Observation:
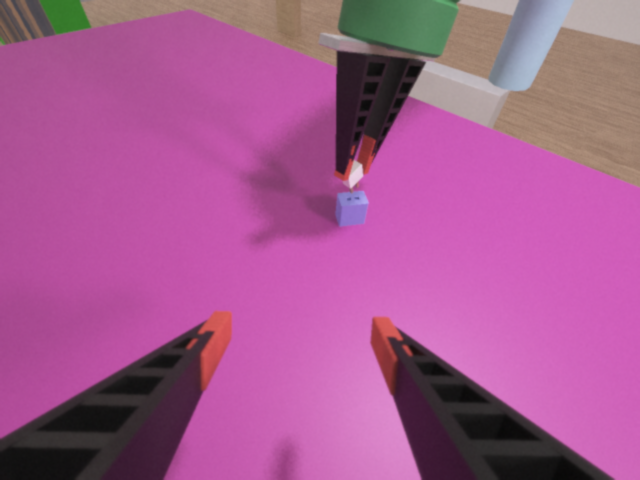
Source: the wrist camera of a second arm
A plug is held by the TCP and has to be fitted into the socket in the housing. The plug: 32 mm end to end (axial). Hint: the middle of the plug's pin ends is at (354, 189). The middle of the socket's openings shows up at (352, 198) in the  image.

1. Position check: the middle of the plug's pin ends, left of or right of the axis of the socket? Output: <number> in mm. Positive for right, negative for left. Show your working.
Leading end at (354, 189), socket at (352, 198)
Gap along the axis ≈ 9.3 mm
Pushed straight in, it lands at (353, 196)
Its miss has a component of 0.3 px right
Scale that way ≈ 1.04 px/mm
Offset = 0.3 / 1.04 = 0.3 mm
Final answer: 0.3
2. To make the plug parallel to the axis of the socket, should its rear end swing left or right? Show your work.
Leading end at (354, 189)
30 mm back along its center line: (351, 169)
If it were straight, that would be at (358, 162)
The difference has a component of 5.8 px left
At about 1.15 px/mm, that's 5.8 / 1.15 = 5.0 mm
Its rear end leans asin(5.0 / 30) = 10° that way, so its leading end points right
Final answer: right
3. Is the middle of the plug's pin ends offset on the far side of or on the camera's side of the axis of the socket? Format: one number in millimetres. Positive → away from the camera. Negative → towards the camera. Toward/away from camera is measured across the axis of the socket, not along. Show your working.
Leading end at (354, 189), socket at (352, 198)
Gap along the axis ≈ 9.3 mm
Pushed straight in, it lands at (353, 196)
Its miss has a component of 1.4 px away from the camera
Scale that way ≈ 0.68 px/mm
Offset = 1.4 / 0.68 = 2.1 mm
Final answer: 2.1
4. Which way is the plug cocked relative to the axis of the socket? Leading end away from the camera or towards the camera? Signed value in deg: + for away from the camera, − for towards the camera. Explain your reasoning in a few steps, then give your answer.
If it were straight, the plug would be seen about 51° from end-on
It's seen about 34° from end-on
Its rear end leans 51 - 34 = 17° towards the camera, so its leading end points away from the camera
Final answer: 17
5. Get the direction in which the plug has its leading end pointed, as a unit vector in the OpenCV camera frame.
[0.18, 0.42, 0.89]
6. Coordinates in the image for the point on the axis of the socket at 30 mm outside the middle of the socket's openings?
(356, 172)
